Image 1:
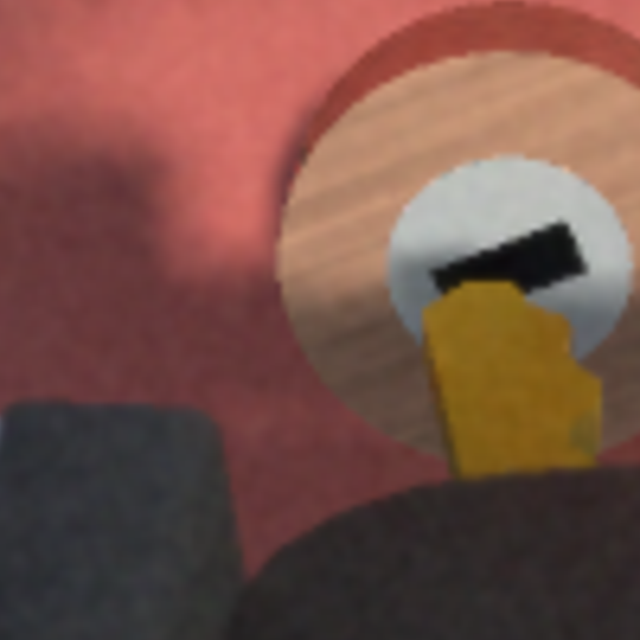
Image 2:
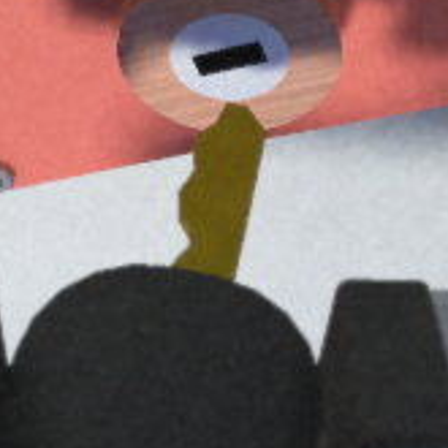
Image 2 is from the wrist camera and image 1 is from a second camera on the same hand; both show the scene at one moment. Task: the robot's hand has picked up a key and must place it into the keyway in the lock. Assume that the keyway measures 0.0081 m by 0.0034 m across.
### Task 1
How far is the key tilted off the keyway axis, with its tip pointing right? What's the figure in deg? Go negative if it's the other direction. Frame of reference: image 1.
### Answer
-8.8
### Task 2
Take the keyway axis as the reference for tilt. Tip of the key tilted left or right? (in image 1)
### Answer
Left
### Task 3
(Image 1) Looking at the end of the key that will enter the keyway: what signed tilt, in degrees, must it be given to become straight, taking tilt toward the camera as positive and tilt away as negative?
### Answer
3.6°
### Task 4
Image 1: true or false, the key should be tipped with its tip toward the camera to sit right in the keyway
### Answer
true
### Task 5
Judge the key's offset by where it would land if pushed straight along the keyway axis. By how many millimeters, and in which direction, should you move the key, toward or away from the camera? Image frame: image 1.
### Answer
1.3 mm away from the camera
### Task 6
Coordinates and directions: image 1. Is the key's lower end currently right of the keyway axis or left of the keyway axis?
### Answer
Left
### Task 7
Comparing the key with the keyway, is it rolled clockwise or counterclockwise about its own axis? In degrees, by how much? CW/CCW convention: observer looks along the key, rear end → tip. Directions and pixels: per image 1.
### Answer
Clockwise, 23.0°
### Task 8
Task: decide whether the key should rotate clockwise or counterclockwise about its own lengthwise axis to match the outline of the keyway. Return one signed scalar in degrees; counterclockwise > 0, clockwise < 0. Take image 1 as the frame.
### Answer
23.0
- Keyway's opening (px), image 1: (509, 270)
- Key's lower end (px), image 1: (488, 305)
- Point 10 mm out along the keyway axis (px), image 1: (505, 359)
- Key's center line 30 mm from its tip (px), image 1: (593, 629)
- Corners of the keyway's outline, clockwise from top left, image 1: (428, 270), (566, 218), (589, 271), (453, 321)
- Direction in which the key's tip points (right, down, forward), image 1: [-0.17, -0.41, 0.90]
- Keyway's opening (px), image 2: (229, 58)
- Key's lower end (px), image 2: (235, 111)
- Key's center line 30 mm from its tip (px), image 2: (172, 369)
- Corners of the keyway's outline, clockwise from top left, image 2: (190, 56), (259, 40), (268, 61), (200, 76)
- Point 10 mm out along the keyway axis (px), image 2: (227, 125)
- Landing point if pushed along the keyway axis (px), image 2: (237, 67)
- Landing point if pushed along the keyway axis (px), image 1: (491, 248)
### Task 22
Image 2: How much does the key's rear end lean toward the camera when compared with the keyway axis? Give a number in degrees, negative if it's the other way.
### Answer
-2.7
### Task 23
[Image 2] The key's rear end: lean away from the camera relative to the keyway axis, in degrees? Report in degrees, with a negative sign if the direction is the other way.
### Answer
2.7
